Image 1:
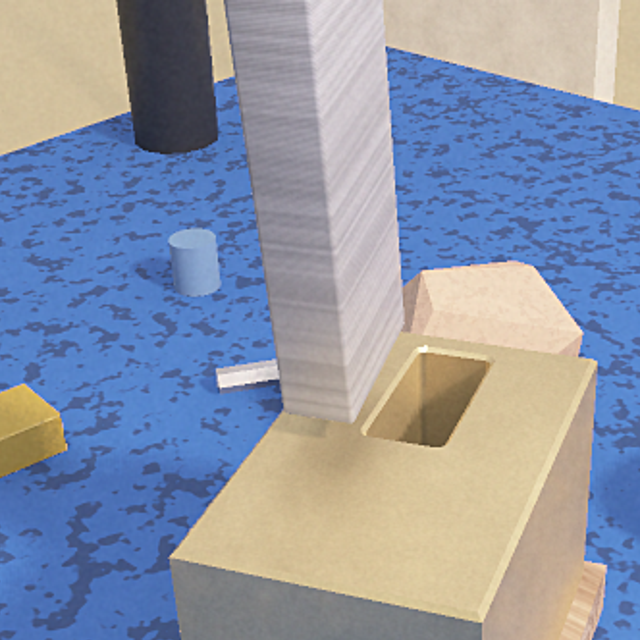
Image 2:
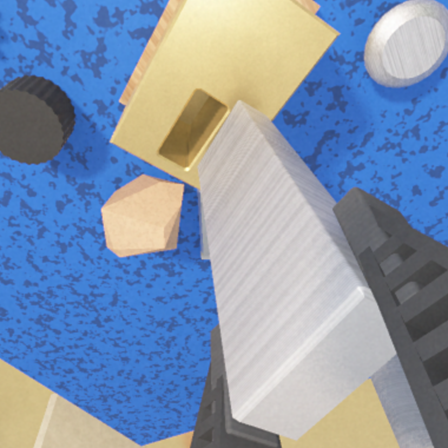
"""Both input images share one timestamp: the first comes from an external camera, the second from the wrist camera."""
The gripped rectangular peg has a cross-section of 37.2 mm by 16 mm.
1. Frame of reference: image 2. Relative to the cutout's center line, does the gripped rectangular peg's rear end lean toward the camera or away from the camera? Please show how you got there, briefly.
Tip at (230, 141)
50 mm back along its center line: (248, 186)
If it were straight, that would be at (238, 201)
The difference has a component of 13.5 px toward the camera
At about 2.31 px/mm, that's 13.5 / 2.31 = 5.8 mm
Its rear end leans asin(5.8 / 50) = 7° that way, so its tip points away from the camera
Answer: toward

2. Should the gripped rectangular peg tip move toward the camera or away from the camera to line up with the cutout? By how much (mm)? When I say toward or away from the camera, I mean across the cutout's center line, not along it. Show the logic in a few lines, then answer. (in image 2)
Image 2: tip at (230, 141), cutout at (191, 132)
Image 1: tip at (346, 369), cutout at (430, 393)
Let g be the gap along the axis, d the offset away from image 2's camera, and s the offset to the right in image 2
s ≈ 18.7 mm
In image 2 it looks 3.4 mm out along the axis: 0.41 g + 0.91 d - 0.11 s = 3.4
In image 1 it looks 5.6 mm out along the axis: 0.85 g + 0.5 d - 0.15 s = 5.6
Solving: g = 8.7 mm, d = 2.1 mm
Answer: toward, 2.1 mm

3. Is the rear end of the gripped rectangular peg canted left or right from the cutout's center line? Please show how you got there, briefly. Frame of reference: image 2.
Tip at (230, 141)
50 mm back along its center line: (248, 186)
If it were straight, that would be at (238, 201)
The difference has a component of 9.9 px right
At about 2.78 px/mm, that's 9.9 / 2.78 = 3.6 mm
Its rear end leans asin(3.6 / 50) = 4° that way, so its tip points left
Answer: right

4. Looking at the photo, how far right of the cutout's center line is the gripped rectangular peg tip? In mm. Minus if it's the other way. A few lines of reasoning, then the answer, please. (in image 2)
Tip at (230, 141), cutout at (191, 132)
Gap along the axis ≈ 8.7 mm
Pushed straight in, it lands at (229, 134)
Its miss has a component of 38.1 px right
Scale that way ≈ 2.04 px/mm
Offset = 38.1 / 2.04 = 18.7 mm
Answer: +18.7
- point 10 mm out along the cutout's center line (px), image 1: (430, 355)
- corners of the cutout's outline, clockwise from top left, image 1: (419, 347), (492, 358), (442, 446), (362, 432)
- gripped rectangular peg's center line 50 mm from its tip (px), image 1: (325, 169)
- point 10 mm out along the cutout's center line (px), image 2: (191, 141)
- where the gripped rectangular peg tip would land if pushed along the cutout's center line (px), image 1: (348, 402)

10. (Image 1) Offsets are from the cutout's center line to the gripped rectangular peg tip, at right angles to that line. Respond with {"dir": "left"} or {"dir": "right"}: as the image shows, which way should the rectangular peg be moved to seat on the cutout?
{"dir": "right"}

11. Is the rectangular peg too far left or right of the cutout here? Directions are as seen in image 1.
left
